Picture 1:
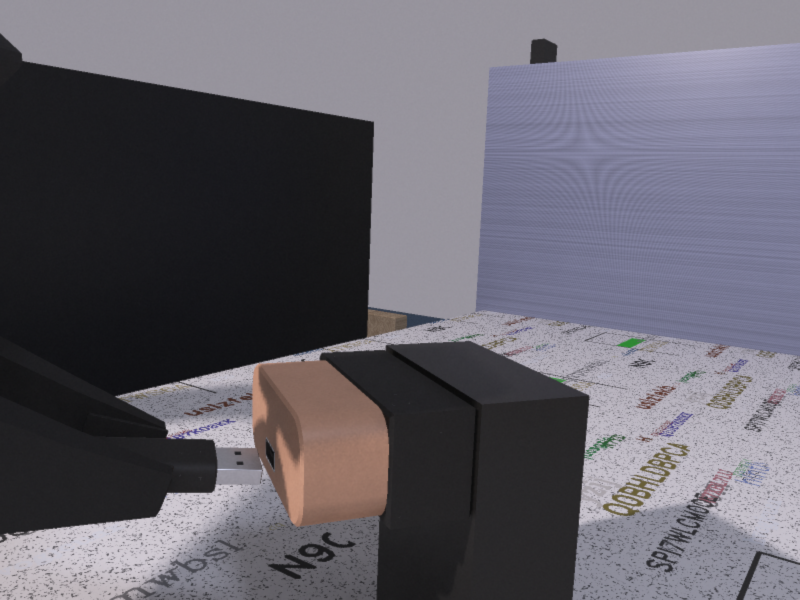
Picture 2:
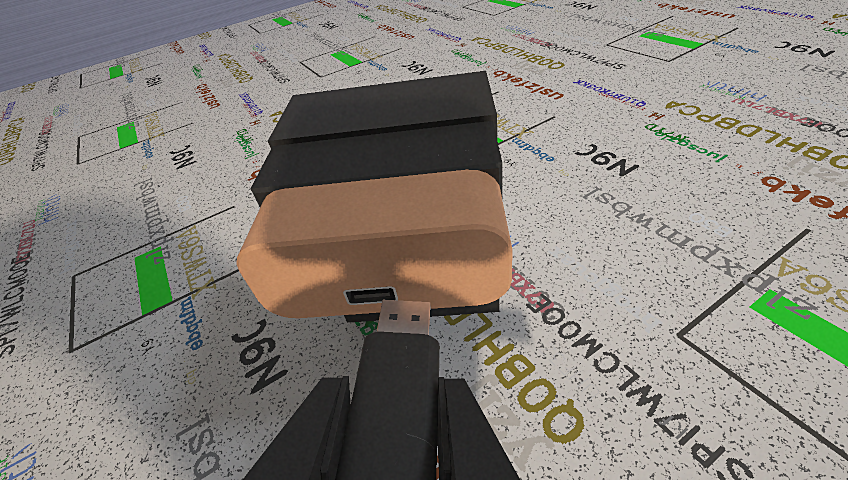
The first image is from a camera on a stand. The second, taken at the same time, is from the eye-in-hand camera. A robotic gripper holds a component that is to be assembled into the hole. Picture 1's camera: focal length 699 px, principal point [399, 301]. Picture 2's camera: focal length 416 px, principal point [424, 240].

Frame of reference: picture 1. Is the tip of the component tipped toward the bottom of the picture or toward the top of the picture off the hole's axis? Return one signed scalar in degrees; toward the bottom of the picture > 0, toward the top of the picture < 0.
6.6
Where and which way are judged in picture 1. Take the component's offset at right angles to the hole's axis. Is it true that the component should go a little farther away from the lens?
Yes
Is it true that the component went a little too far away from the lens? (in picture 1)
No
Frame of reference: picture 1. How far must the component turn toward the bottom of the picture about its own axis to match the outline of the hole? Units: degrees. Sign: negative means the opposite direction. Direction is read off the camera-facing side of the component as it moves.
-8.8
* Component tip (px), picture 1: [258, 465]
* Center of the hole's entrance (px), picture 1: [270, 454]
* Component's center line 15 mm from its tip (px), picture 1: [202, 465]
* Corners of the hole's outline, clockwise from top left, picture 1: [266, 438], [274, 453], [274, 470], [266, 454]
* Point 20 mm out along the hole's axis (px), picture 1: [198, 461]
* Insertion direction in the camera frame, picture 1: [0.93, -0.02, 0.37]
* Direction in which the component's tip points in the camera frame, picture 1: [0.93, 0.10, 0.36]
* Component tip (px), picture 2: [406, 306]
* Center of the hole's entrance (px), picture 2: [370, 295]
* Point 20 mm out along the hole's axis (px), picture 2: [361, 364]
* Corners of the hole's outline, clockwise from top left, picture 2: [345, 291], [392, 287], [396, 300], [350, 303]
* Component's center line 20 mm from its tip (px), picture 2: [398, 375]
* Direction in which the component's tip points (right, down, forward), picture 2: [0.05, -0.60, 0.80]
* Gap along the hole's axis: 5.0 mm
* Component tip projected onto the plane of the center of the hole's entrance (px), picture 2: [407, 290]
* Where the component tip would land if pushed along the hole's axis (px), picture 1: [277, 463]
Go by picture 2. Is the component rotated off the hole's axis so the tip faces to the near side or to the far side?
Far side
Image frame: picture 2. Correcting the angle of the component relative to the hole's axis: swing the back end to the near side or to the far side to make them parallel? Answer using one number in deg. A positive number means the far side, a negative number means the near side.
5.9
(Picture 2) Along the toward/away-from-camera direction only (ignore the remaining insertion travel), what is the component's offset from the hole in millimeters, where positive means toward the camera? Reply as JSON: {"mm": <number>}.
{"mm": 3.2}
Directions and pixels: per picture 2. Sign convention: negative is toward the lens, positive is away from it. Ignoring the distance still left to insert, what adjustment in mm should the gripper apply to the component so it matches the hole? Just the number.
3.2
